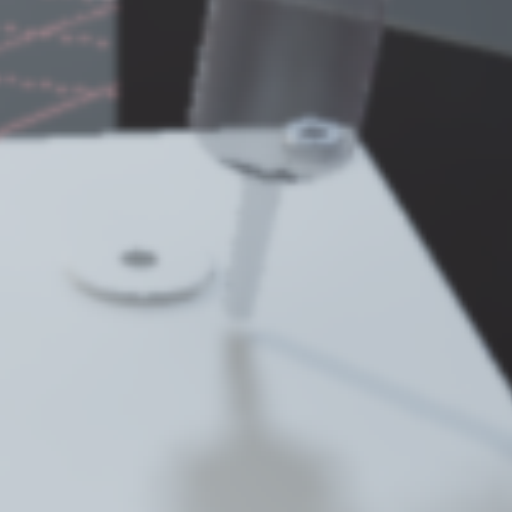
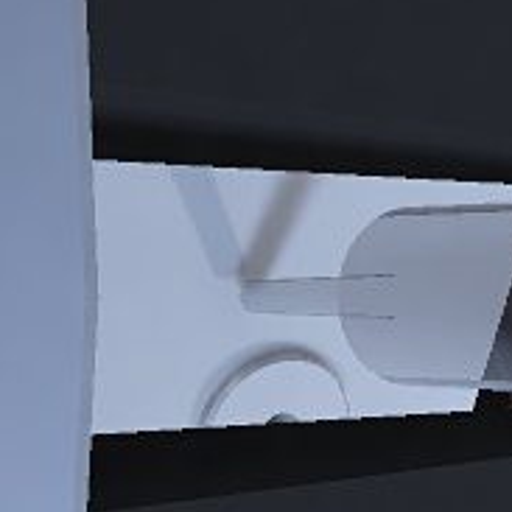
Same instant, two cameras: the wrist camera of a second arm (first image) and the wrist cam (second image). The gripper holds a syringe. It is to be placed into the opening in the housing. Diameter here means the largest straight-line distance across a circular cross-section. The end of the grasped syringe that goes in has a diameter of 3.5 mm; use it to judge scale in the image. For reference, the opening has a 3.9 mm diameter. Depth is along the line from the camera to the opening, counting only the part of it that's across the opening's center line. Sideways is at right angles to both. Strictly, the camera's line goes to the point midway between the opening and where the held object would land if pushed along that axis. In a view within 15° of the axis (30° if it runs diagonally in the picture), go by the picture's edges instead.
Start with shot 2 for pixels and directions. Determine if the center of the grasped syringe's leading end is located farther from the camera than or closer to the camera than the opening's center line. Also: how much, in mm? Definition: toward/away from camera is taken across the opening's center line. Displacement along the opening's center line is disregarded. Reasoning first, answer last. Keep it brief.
Shot 2: tip at [255, 296], opening at [280, 433]
Shot 1: tip at [237, 310], opening at [139, 258]
Let g be the gap along the axis, d the offset away from shot 2's camera, and s the offset downward in shot 2
s ≈ -9.8 mm
In shot 2 it looks -7.2 mm out along the axis: 0.62 g + 0.78 d + 0.04 s = -7.2
In shot 1 it looks -4.2 mm out along the axis: 0.88 g + 0.47 s = -4.2
Solving: g = 0.5 mm, d = -9.1 mm
Answer: 9.1 mm closer
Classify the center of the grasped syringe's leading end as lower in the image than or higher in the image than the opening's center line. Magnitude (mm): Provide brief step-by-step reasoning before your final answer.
Tip at [255, 296], opening at [280, 433]
Gap along the axis ≈ 0.5 mm
Pushed straight in, it lands at [251, 295]
Its miss has a component of 116.8 px up in the image
Scale that way ≈ 11.9 px/mm
Offset = 116.8 / 11.9 = 9.8 mm
Answer: 9.8 mm higher
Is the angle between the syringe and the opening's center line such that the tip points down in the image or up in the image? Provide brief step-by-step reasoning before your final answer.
Tip at [255, 296]
20 mm back along its center line: [410, 296]
If it were straight, that would be at [406, 355]
The difference has a component of 55.5 px up in the image
At about 12.94 px/mm, that's 55.5 / 12.94 = 4.3 mm
Its tail end leans asin(4.3 / 20) = 12° that way, so its tip points down in the image
Answer: down
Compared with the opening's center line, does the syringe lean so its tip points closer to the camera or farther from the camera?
farther
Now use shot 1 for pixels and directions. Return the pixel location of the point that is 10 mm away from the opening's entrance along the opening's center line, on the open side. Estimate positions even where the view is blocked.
[143, 163]
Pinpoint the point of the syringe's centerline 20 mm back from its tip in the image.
[272, 136]
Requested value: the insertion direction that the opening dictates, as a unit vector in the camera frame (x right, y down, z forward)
[0.00, 0.81, 0.58]
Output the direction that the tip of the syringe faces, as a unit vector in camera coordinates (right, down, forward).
[-0.07, 0.66, 0.75]
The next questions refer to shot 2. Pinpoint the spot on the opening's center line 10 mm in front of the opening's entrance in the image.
[350, 465]
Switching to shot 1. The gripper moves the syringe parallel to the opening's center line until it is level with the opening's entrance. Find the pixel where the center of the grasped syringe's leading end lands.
[237, 314]
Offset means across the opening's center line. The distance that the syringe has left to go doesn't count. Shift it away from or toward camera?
Away
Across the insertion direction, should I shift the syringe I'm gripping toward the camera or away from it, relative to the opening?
I should shift it away from the camera.
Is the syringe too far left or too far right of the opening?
right
